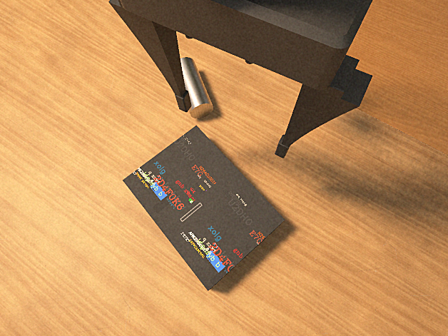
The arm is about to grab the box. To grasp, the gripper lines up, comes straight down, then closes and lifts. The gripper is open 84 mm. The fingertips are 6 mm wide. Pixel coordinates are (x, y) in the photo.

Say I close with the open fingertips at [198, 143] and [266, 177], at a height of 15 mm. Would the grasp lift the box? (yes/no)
no
